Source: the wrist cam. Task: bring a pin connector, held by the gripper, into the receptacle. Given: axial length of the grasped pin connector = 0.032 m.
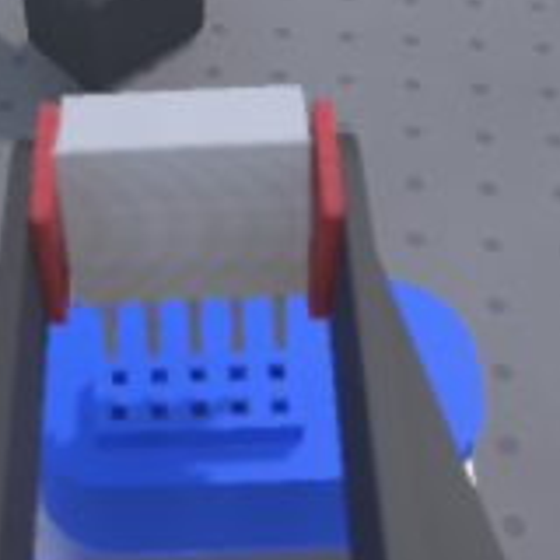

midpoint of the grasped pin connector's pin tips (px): (195, 335)
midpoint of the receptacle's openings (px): (198, 391)
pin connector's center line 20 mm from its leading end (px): (186, 204)
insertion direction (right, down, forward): [0.01, 0.66, 0.75]
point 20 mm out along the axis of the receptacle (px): (195, 297)
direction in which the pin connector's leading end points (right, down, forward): [0.05, 0.81, 0.59]
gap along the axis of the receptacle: 9.7 mm
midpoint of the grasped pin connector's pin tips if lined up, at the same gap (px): (196, 348)
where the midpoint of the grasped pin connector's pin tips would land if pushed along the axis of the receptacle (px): (196, 378)
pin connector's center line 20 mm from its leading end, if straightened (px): (192, 231)
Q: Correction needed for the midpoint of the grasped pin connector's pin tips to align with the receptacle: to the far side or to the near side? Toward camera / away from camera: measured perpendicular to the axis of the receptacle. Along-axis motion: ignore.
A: near side
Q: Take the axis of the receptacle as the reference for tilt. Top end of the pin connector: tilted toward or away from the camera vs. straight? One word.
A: away
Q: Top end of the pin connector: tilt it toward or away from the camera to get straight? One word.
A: toward
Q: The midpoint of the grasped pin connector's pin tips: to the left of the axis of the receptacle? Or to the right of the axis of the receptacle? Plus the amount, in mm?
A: left, 0.1 mm
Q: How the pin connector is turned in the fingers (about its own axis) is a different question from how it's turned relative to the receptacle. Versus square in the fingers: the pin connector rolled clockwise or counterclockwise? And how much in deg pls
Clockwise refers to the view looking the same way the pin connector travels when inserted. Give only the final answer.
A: clockwise, 0.3 degrees
